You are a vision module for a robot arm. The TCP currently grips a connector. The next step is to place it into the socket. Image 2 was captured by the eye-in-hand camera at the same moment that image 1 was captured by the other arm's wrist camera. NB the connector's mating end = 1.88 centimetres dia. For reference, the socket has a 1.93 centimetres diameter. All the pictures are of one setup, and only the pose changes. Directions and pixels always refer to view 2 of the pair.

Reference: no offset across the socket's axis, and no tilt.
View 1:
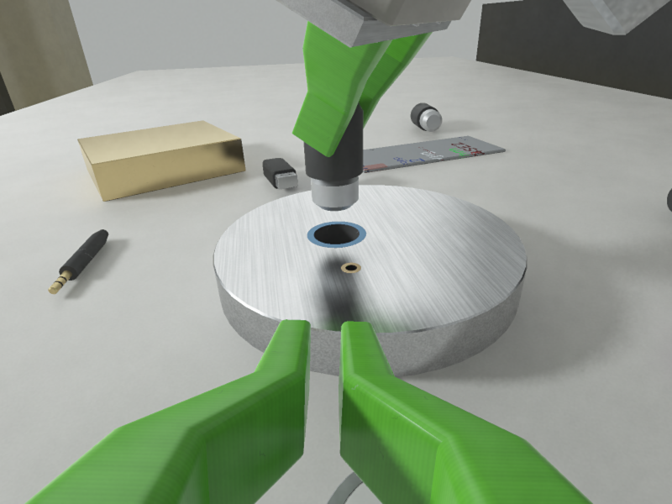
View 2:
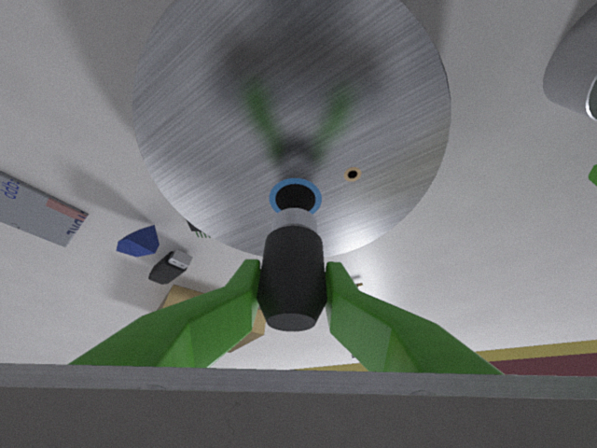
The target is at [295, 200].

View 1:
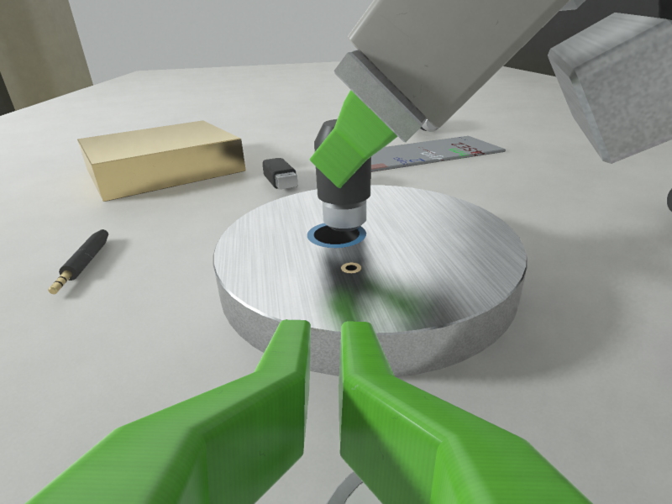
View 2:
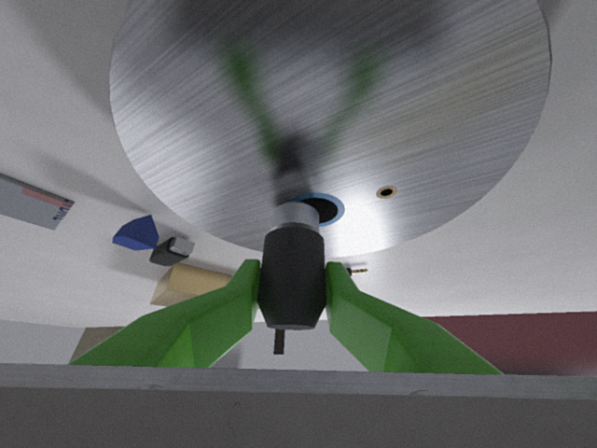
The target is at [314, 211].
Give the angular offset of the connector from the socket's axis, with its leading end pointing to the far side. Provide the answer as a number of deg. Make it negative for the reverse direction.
0
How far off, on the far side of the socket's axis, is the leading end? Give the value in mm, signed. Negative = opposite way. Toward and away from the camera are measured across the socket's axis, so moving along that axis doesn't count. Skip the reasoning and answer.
-1.5
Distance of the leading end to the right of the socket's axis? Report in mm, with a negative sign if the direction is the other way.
-7.8
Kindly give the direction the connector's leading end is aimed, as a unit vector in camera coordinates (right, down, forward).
[0.03, -0.86, 0.52]

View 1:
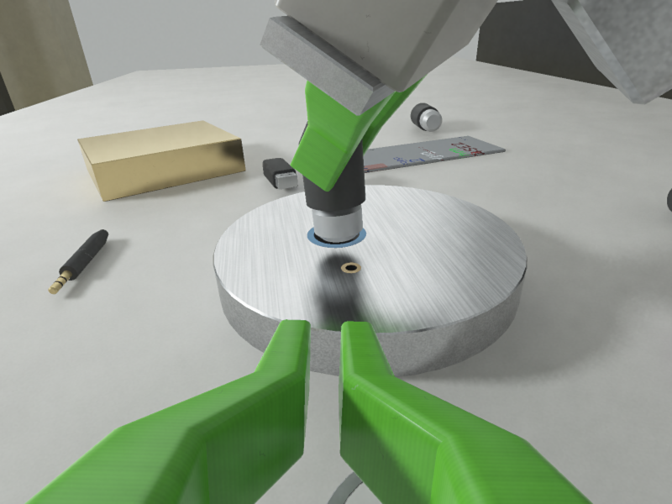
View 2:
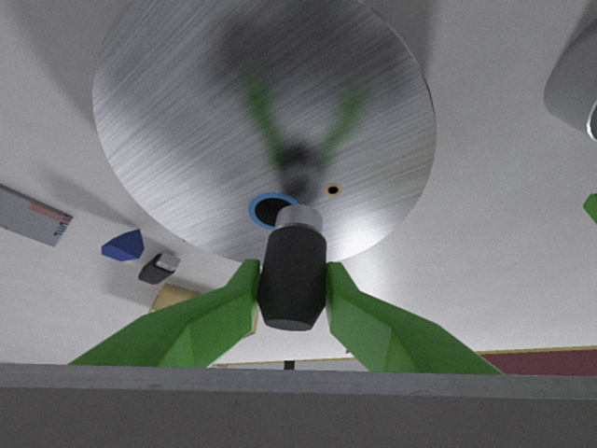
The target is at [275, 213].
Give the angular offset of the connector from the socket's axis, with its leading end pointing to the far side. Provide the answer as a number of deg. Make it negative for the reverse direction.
-5
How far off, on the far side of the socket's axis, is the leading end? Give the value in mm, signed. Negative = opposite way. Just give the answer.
-6.7
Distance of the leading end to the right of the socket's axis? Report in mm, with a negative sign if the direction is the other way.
10.8
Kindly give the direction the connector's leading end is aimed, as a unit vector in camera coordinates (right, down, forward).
[0.09, -0.80, 0.60]

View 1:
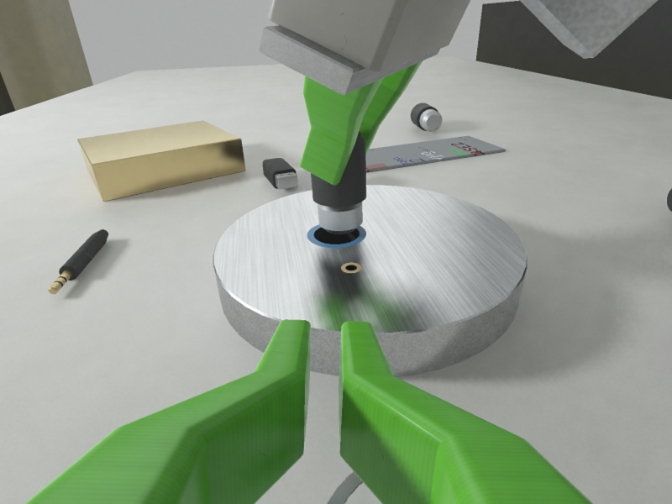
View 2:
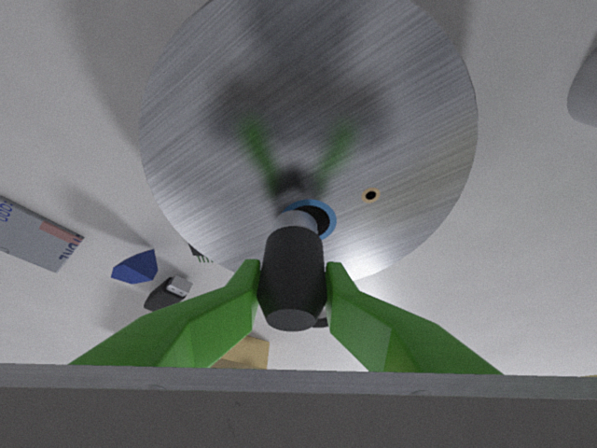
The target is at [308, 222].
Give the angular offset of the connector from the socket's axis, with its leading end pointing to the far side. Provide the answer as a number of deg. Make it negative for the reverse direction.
-1
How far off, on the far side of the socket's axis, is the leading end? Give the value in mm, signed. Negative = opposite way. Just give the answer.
-0.1
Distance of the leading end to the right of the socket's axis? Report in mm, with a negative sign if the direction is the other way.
-5.6
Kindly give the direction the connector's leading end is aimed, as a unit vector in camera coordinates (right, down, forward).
[0.02, -0.66, 0.75]

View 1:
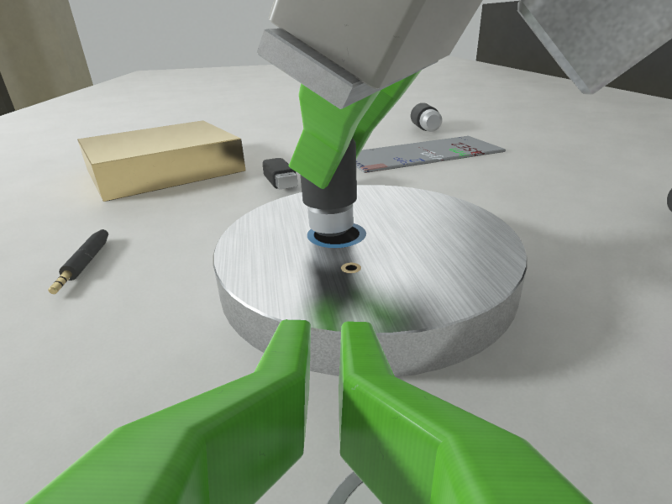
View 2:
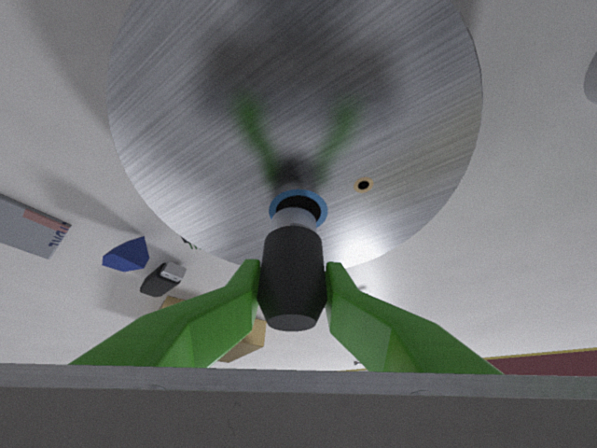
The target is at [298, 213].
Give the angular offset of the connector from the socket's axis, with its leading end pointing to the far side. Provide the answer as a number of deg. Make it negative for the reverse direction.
-1
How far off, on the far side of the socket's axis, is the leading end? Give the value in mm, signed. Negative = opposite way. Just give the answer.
3.0
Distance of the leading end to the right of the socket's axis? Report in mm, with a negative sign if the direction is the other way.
-1.9
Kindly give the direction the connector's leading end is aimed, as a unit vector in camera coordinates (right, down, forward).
[0.00, -0.73, 0.68]

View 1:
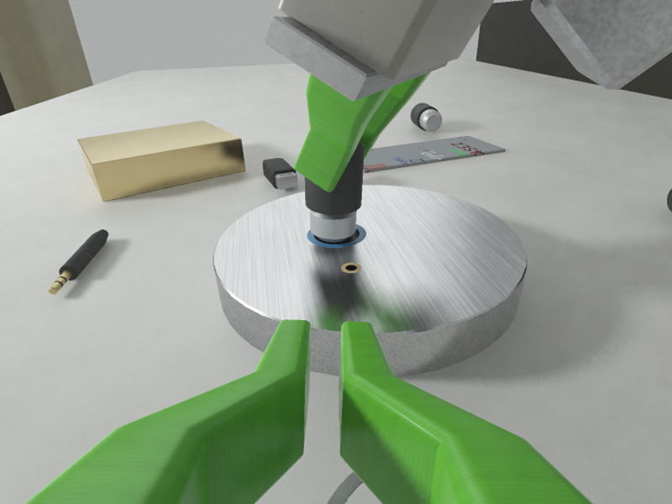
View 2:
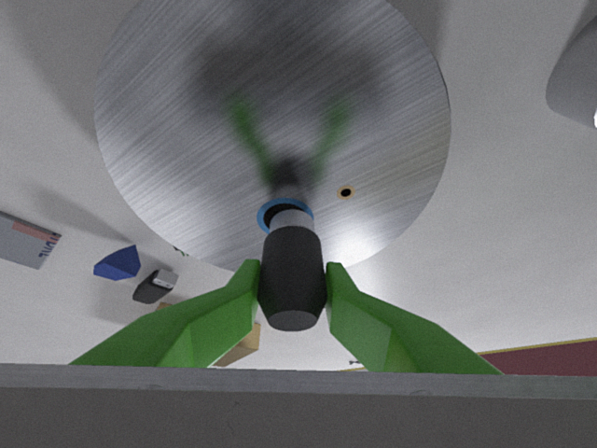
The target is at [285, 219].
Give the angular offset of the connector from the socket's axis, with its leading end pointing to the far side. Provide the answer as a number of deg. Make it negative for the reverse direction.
3
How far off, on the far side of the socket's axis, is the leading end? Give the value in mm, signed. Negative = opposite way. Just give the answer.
0.4
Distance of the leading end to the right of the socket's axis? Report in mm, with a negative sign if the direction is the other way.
3.1
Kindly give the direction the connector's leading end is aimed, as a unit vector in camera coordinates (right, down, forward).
[-0.02, -0.68, 0.73]
